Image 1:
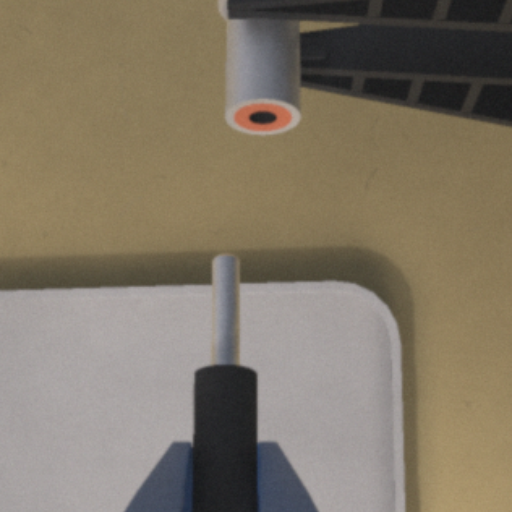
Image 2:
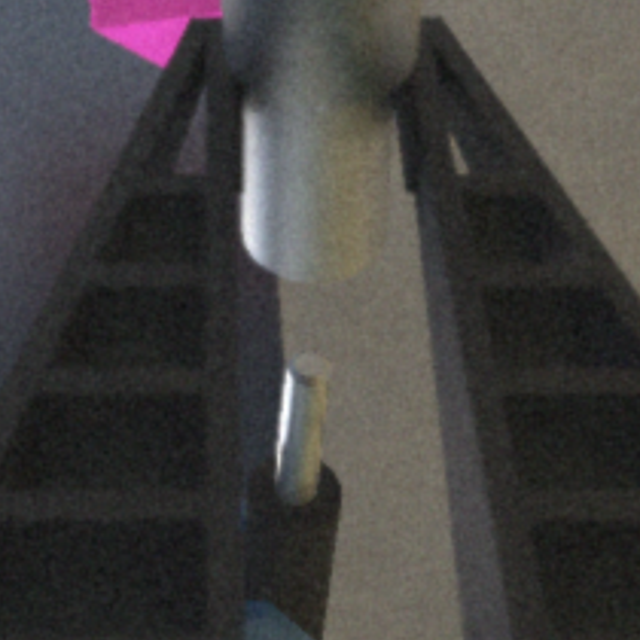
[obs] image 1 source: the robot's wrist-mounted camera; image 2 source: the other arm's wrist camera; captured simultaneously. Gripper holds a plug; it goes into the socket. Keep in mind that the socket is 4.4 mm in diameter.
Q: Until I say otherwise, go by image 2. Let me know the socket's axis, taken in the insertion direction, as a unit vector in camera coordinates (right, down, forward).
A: [-0.01, -0.81, -0.58]

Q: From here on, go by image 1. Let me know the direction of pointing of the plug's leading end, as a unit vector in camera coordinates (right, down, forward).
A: [0.01, -0.93, 0.36]

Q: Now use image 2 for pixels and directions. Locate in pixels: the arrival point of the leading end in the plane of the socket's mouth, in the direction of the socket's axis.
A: (315, 181)

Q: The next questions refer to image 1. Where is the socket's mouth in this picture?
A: (262, 117)

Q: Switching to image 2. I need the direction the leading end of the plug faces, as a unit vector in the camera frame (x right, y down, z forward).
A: [0.05, -0.82, -0.57]

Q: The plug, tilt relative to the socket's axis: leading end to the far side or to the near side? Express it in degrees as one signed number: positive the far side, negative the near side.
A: 1

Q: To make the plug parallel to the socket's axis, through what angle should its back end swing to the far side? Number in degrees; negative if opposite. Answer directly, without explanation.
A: 1

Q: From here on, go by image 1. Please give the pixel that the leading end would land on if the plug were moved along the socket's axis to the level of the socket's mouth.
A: (228, 118)

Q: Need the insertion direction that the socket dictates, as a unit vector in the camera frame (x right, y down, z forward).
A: [0.02, -0.95, 0.31]

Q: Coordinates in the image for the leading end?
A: (226, 257)

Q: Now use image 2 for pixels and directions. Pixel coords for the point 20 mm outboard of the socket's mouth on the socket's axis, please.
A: (309, 391)

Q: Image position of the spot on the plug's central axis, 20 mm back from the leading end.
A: (293, 504)

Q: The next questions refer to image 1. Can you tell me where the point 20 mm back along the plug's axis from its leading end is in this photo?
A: (225, 387)

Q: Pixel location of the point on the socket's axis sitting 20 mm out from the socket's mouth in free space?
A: (262, 239)

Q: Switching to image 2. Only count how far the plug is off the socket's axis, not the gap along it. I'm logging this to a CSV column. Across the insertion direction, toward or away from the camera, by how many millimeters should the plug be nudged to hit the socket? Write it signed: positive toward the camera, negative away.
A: 5.3

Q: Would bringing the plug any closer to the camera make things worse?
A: No

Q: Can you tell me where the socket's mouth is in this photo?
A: (314, 228)

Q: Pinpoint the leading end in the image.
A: (310, 364)

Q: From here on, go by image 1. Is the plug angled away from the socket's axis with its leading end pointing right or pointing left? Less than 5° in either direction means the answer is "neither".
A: neither
